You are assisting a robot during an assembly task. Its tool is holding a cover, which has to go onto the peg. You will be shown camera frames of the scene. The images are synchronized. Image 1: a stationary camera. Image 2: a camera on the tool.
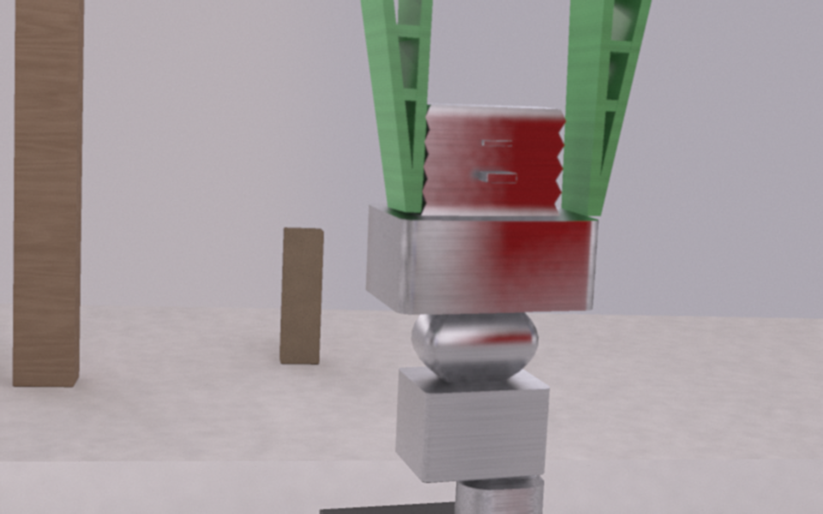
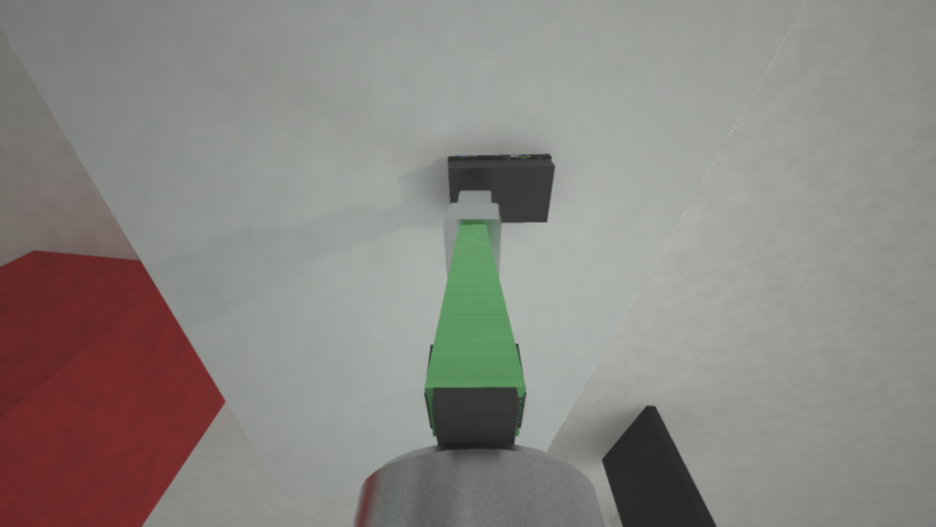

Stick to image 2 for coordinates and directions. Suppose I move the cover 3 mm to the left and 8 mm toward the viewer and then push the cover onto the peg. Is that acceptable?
No. That move goes the wrong way. Tilt the cover's rear end 3 deg to the right, pivoting on its leading end. Shift the cover 3 mm to the left and 8 mm away from the viewer. Then guide it straight on.
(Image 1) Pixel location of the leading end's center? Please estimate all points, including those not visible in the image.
x=468, y=462
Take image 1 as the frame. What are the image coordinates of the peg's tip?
x=500, y=472
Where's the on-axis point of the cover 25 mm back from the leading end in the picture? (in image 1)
x=473, y=372
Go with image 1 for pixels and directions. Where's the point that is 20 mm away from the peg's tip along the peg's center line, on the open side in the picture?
x=504, y=400
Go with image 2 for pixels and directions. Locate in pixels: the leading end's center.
x=475, y=210
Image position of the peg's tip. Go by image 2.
x=472, y=218
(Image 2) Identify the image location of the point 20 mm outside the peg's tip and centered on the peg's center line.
x=472, y=230
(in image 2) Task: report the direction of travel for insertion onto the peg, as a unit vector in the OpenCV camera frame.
[0.00, -0.58, 0.81]
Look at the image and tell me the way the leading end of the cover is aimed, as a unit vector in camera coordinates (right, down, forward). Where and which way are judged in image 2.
[0.05, -0.57, 0.82]
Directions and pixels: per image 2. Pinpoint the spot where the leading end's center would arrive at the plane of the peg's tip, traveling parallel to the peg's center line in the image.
x=475, y=209
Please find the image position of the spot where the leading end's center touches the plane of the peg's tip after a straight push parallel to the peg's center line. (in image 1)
x=468, y=471
